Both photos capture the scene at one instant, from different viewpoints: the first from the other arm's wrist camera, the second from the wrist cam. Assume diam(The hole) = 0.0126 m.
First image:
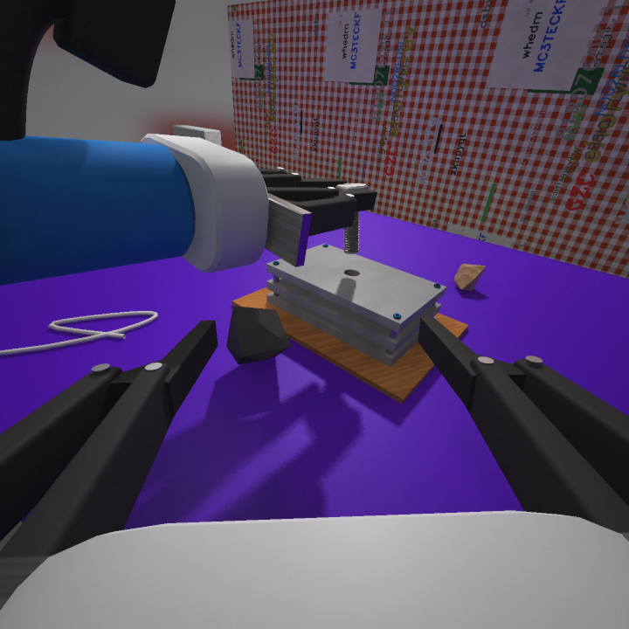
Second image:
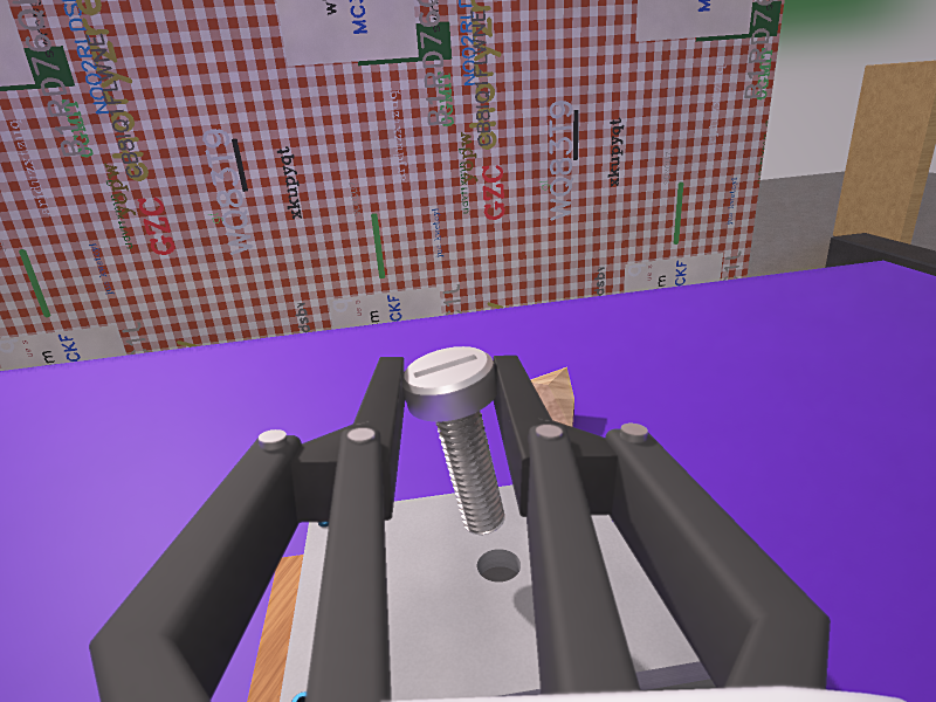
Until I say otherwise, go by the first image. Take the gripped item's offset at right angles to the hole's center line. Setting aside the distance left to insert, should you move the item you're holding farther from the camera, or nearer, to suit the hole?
Nearer
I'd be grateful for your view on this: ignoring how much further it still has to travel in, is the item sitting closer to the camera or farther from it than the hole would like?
farther
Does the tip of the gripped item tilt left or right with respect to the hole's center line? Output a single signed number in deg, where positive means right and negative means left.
7
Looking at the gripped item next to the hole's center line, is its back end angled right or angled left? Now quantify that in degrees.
left, 7°
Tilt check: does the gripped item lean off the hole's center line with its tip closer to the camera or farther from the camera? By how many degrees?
closer, 5°
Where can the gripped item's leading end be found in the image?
[351, 252]
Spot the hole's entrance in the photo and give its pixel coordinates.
[351, 272]
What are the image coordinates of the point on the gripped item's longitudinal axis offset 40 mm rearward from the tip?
[351, 197]
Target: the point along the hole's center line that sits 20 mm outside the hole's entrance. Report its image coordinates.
[354, 248]
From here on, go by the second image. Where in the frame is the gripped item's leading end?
[484, 520]
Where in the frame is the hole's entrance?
[498, 565]
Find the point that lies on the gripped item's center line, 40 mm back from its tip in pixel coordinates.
[453, 396]
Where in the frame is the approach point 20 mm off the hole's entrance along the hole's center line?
[495, 509]
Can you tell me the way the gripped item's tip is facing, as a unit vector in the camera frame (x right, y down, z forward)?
[0.21, 0.89, 0.41]
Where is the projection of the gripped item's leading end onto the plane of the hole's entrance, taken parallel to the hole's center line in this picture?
[487, 565]
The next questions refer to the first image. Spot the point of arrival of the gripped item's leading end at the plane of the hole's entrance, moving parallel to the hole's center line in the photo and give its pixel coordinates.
[349, 271]
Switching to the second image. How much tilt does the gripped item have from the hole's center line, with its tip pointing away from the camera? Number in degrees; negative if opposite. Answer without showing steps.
1
